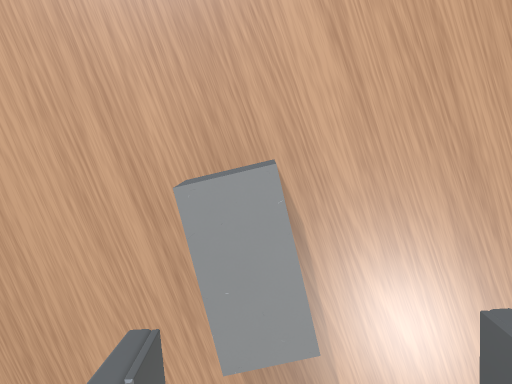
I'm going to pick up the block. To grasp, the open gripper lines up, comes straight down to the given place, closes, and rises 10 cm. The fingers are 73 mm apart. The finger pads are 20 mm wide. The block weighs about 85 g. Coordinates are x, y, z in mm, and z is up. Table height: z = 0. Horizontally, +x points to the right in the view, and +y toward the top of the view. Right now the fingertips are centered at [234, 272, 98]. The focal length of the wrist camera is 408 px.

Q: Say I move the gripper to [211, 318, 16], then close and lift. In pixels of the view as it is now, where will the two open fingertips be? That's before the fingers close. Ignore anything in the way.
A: [151, 153] and [326, 141]

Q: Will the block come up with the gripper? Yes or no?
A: No

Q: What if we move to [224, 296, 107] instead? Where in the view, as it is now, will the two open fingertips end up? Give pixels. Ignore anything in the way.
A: [97, 283] and [457, 261]

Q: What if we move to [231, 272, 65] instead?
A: [178, 308] and [412, 295]

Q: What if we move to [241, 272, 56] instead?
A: [213, 297] and [432, 284]

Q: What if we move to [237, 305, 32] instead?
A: [209, 188] and [402, 175]

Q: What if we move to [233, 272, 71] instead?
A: [180, 316] and [425, 302]
